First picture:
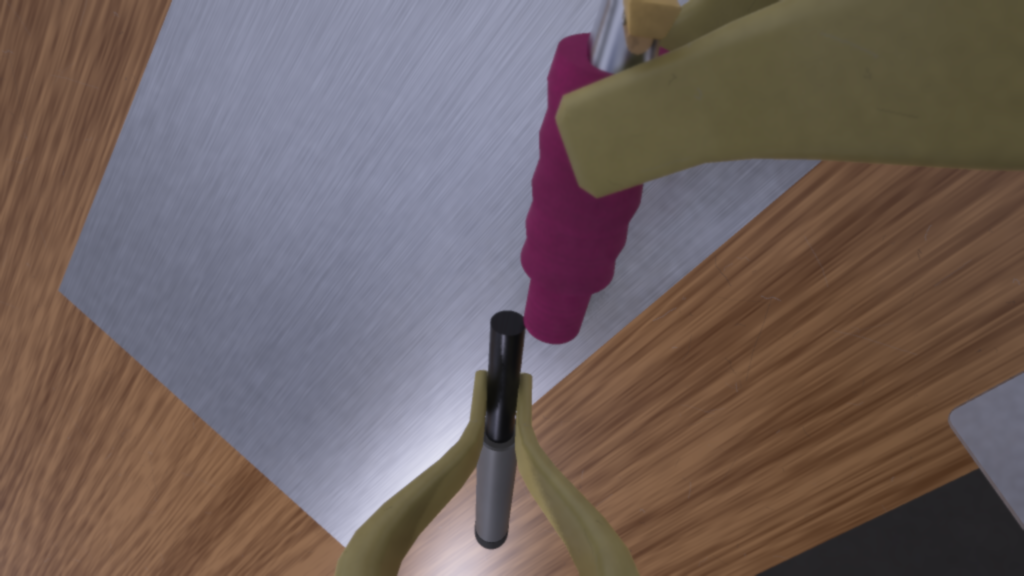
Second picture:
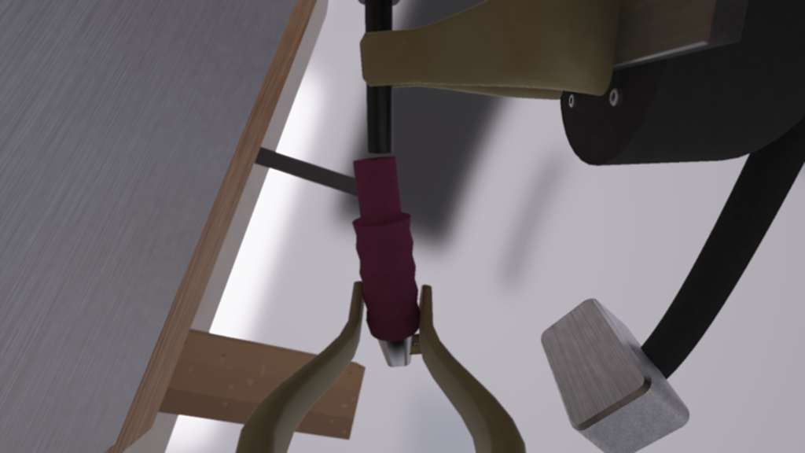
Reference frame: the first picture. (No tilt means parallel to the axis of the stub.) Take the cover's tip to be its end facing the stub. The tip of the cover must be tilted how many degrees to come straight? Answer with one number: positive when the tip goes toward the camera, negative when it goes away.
+7°
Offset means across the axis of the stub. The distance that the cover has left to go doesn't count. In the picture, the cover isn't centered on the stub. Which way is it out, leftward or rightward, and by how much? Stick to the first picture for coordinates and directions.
Rightward, 11 mm
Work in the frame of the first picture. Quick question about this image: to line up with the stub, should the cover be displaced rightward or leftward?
It should be displaced leftward.
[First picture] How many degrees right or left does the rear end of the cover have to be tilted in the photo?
3° left.
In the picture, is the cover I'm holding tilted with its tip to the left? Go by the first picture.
Yes
